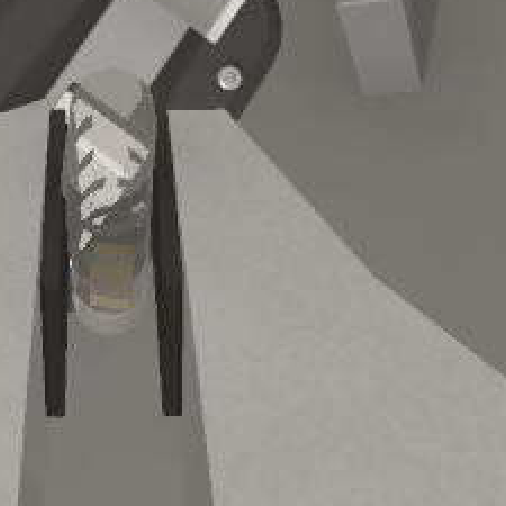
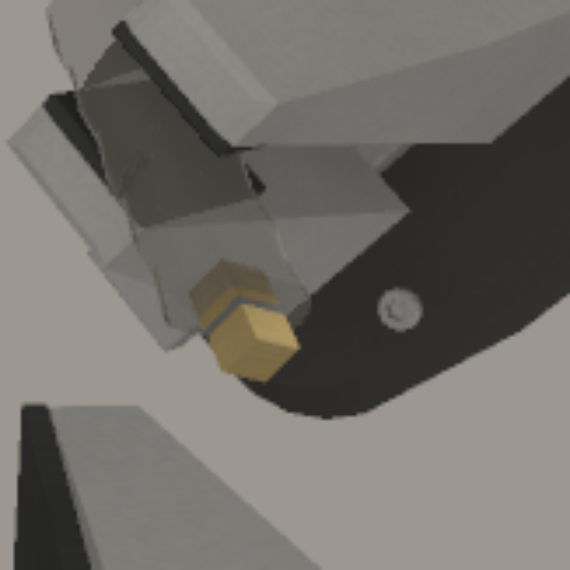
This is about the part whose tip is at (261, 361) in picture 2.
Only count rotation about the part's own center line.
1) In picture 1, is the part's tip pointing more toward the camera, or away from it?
away

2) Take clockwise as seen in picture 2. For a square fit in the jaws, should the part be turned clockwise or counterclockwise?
clockwise

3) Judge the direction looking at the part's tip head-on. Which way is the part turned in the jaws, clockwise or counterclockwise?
counterclockwise
